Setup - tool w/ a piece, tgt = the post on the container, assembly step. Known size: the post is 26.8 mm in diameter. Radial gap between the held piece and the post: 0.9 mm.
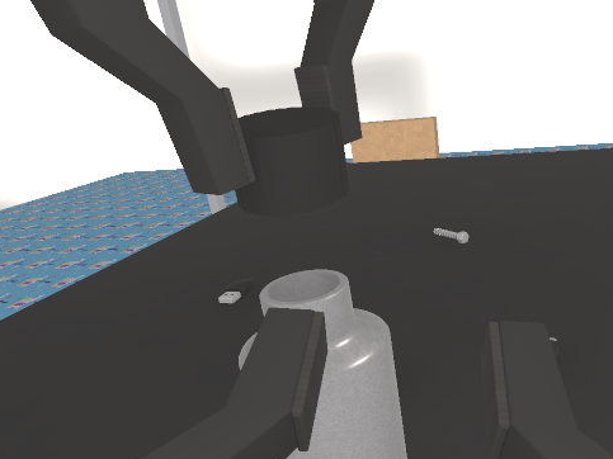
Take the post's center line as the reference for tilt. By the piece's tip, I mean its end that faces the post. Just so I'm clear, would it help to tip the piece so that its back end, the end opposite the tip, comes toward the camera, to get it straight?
No

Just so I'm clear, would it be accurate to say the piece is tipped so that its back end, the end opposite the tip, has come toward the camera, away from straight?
Yes

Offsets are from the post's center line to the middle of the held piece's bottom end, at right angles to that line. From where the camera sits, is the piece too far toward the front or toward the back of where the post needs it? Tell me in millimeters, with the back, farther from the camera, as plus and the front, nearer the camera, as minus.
+15.0 mm

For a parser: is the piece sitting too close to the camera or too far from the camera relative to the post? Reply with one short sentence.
It is too far from the camera.

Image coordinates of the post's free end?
[304, 285]

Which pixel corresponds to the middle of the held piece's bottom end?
[294, 193]

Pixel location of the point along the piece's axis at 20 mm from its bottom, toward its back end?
[282, 129]

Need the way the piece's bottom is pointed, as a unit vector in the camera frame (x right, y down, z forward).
[0.07, 0.86, 0.50]

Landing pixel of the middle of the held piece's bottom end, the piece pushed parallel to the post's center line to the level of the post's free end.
[308, 267]

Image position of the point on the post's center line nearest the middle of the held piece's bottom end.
[288, 206]

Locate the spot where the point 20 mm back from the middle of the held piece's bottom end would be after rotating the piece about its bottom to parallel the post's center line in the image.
[282, 128]
